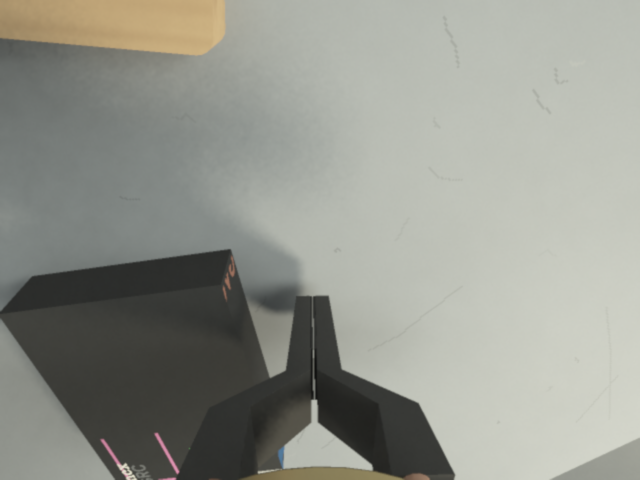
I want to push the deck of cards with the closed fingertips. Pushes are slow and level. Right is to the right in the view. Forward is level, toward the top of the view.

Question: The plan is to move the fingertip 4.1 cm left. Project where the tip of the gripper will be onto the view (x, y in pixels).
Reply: (181, 323)

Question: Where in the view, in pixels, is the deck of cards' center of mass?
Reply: (169, 382)

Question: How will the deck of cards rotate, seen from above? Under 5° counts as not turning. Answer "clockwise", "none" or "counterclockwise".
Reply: counterclockwise
